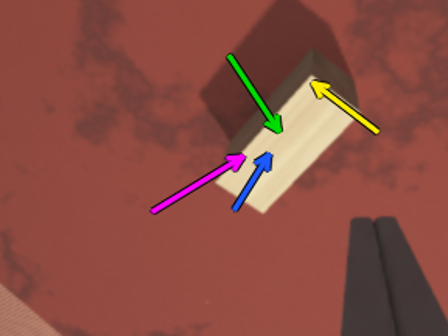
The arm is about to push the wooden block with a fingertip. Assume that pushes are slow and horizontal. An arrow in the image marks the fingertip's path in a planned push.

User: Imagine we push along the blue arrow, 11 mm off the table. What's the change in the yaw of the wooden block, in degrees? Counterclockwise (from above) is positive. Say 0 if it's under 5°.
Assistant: 0
